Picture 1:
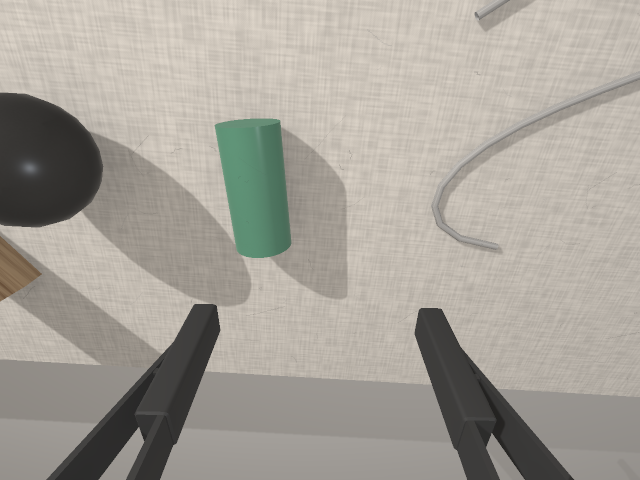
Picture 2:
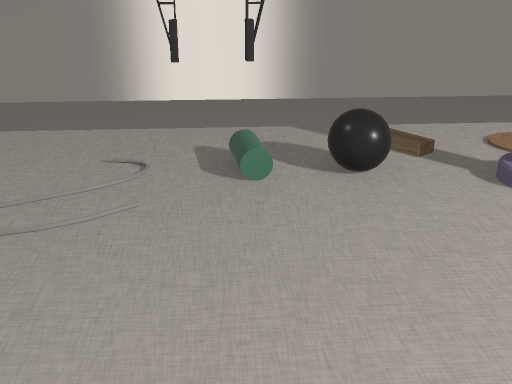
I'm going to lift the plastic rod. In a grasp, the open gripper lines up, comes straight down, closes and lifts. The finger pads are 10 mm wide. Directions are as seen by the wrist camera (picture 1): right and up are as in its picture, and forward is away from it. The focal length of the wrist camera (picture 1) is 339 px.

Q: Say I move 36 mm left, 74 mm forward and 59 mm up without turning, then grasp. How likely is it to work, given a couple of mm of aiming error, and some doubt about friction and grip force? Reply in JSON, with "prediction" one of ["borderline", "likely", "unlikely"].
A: {"prediction": "borderline"}

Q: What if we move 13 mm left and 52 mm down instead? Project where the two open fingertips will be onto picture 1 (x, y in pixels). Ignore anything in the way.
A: [183, 462] and [380, 466]
